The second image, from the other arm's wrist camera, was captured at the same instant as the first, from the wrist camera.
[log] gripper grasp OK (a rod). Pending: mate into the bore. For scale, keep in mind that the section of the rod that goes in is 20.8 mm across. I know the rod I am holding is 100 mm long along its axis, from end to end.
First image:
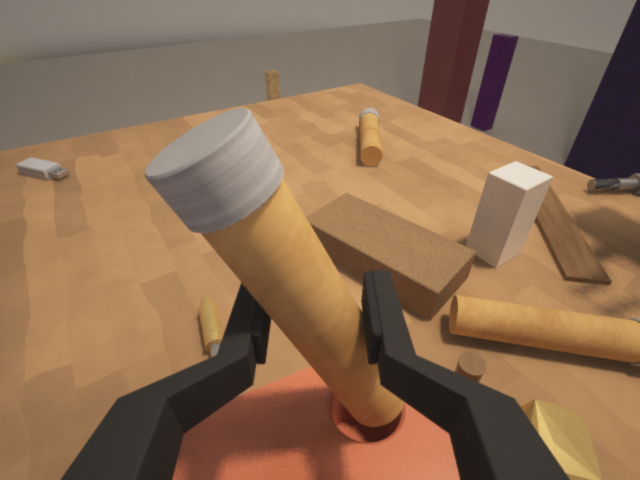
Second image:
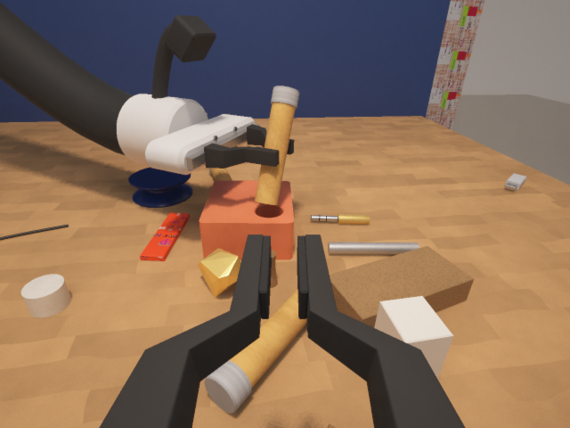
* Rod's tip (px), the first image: (376, 395)
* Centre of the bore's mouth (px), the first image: (365, 403)
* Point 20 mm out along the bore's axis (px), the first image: (370, 371)
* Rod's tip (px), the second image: (266, 202)
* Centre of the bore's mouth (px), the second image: (269, 210)
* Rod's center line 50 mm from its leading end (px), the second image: (276, 147)
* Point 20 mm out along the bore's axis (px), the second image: (269, 190)
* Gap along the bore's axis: 9 mm
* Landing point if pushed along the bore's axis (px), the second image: (266, 211)
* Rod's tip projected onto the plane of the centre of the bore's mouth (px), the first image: (373, 408)

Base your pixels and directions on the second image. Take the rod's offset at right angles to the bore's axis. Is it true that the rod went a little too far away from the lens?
No

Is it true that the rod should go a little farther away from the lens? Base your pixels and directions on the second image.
Yes

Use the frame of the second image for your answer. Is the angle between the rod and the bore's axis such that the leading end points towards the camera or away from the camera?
Towards

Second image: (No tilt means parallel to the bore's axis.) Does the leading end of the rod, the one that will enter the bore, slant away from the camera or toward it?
toward

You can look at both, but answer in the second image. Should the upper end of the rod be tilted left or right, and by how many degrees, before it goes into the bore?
Left, 11 degrees

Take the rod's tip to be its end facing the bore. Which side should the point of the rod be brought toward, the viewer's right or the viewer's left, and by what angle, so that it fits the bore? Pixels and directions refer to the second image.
The viewer's right, 11°
